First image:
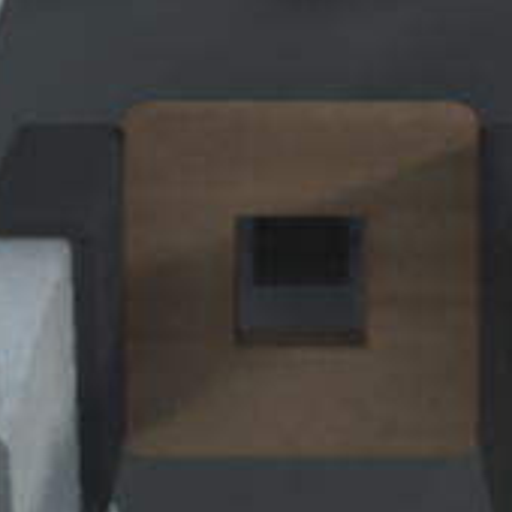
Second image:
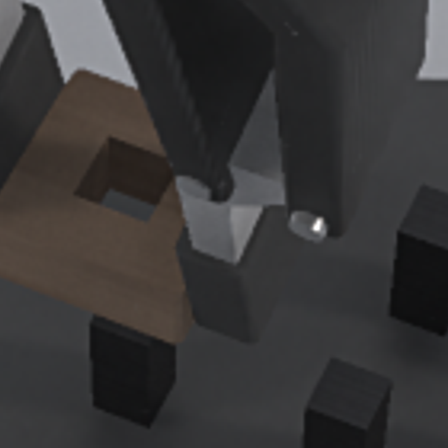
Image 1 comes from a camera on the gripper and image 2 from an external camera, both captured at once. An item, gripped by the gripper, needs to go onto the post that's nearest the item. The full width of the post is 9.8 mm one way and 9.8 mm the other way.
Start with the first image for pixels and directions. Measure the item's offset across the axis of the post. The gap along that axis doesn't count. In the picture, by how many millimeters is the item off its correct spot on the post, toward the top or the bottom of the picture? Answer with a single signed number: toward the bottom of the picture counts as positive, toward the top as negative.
+0.7 mm
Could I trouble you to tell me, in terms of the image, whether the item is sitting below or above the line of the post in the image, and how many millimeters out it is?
Below, 0.7 mm
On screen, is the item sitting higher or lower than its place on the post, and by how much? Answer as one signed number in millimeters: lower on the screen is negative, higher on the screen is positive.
-0.7 mm
